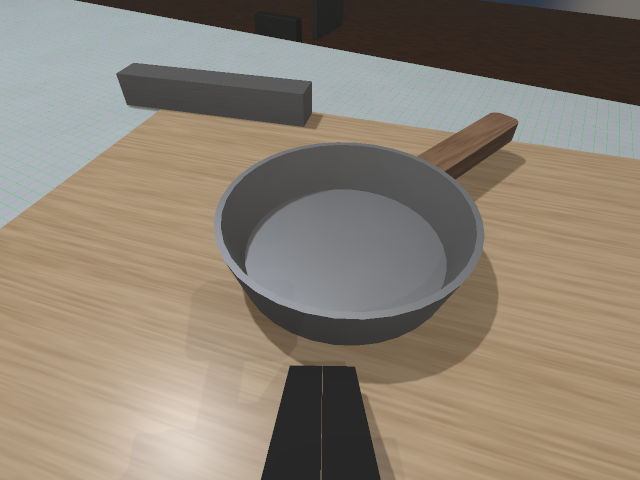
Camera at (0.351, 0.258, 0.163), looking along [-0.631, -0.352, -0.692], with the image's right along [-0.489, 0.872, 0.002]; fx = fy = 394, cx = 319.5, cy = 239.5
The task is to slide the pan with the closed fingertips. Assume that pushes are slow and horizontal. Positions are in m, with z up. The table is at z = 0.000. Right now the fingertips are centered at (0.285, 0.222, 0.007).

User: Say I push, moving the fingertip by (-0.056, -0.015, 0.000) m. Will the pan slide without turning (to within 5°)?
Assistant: Yes.

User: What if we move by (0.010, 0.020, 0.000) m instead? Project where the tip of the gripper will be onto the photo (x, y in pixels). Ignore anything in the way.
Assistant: (356, 433)
